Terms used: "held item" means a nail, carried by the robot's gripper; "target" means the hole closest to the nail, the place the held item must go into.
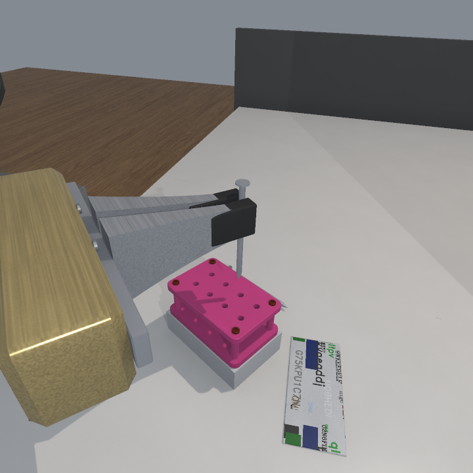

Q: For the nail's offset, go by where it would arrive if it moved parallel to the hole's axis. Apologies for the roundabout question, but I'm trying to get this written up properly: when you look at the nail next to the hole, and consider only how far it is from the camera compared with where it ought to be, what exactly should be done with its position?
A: Move it farther from the camera
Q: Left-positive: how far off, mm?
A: 2 mm
